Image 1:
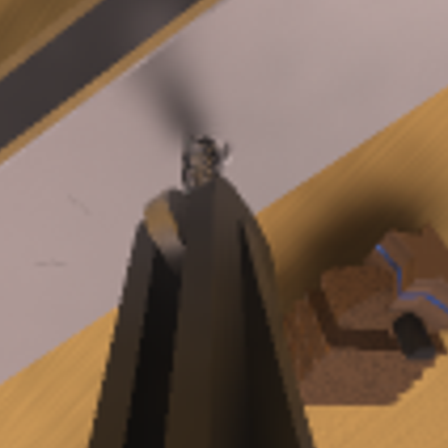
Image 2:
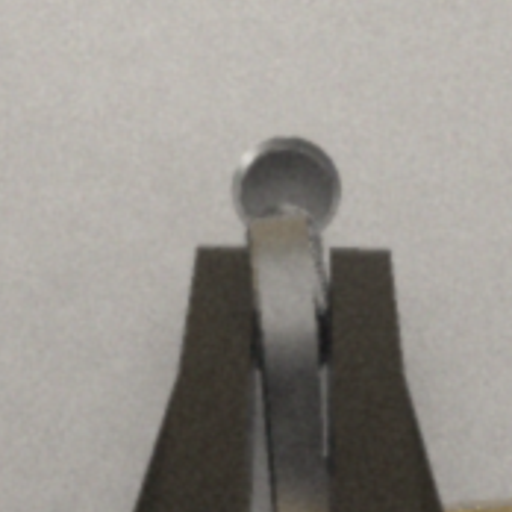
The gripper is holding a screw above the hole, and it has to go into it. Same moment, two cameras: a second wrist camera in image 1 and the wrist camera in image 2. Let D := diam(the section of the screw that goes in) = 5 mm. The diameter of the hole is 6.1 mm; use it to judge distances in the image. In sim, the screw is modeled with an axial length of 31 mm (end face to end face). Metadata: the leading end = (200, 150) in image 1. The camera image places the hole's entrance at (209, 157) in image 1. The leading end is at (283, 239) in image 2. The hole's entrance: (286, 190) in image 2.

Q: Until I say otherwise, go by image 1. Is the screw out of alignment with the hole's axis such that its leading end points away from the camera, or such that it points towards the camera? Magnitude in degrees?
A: Away, 24°
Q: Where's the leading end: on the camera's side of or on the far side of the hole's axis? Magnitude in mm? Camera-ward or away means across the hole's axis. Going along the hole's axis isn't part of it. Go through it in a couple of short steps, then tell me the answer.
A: Leading end at (200, 150), hole at (209, 157)
Gap along the axis ≈ 1.1 mm
Pushed straight in, it lands at (198, 144)
Its miss has a component of 15.5 px towards the camera
Scale that way ≈ 4.83 px/mm
Offset = 15.5 / 4.83 = 3.2 mm
So: Camera's side, 3.2 mm
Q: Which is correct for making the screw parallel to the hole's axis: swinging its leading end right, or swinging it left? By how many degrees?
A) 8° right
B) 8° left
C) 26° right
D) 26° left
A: B
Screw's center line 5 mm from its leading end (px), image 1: (201, 169)
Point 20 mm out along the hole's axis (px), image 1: (254, 275)
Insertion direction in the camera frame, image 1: [-0.27, -0.75, 0.60]
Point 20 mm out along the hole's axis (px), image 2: (286, 138)
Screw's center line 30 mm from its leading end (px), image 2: (293, 415)
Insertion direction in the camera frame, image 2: [0.01, 0.11, 0.99]
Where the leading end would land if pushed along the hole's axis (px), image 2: (283, 241)
